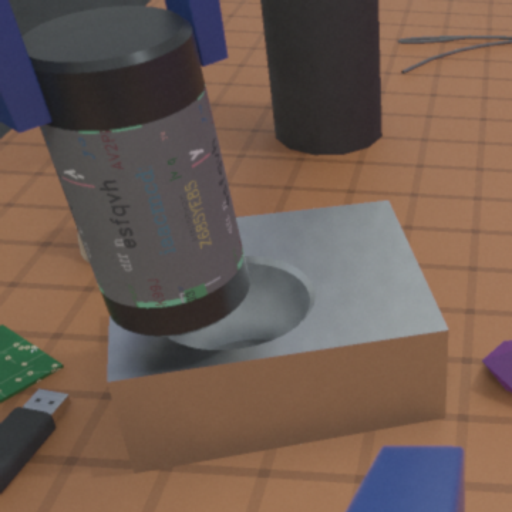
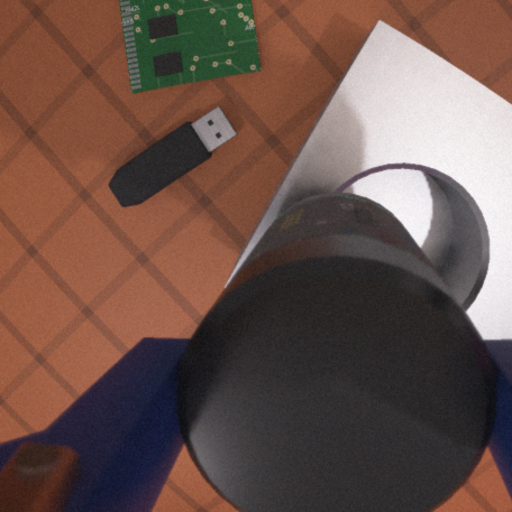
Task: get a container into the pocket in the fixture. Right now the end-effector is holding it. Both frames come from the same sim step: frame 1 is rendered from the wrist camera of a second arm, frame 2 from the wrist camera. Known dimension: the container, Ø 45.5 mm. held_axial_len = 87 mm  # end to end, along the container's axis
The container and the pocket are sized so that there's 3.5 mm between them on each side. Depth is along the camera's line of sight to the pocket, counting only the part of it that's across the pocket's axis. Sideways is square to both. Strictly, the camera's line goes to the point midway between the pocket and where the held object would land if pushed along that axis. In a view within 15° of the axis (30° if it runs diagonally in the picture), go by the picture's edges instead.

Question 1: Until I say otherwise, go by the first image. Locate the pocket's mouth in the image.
(234, 299)

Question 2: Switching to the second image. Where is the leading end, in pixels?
(337, 272)

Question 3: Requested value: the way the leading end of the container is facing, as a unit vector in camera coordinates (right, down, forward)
[0.05, -0.23, 0.97]

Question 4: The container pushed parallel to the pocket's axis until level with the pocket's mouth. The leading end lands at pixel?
(334, 262)

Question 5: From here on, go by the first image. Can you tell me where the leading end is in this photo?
(181, 297)

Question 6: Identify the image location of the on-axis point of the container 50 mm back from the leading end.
(140, 159)

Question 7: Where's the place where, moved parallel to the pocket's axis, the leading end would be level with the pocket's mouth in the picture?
(187, 325)

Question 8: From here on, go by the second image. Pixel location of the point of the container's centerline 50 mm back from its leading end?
(336, 332)

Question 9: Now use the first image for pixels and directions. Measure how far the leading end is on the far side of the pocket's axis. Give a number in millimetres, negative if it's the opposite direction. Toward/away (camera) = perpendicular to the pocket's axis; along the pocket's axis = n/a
-10.8

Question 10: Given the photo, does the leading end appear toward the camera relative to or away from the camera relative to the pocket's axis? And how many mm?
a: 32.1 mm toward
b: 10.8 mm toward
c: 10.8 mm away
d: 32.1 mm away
b

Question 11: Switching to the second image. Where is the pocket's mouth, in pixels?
(401, 256)

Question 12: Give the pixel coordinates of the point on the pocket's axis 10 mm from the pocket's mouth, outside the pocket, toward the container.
(406, 265)

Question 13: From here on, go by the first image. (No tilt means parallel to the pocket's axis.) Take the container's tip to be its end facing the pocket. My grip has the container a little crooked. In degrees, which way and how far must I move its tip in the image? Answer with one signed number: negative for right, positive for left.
4°

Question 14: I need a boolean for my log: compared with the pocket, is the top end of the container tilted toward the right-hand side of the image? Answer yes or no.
no

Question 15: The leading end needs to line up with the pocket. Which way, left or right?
right

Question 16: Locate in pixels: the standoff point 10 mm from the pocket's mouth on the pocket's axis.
(230, 275)

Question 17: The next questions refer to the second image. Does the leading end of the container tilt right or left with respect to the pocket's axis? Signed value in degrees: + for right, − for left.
2

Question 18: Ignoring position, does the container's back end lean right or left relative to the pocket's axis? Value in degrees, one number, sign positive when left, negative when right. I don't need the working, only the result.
2

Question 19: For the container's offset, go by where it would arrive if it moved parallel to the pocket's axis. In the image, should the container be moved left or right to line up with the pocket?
Right

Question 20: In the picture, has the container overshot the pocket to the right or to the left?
It has overshot to the left.
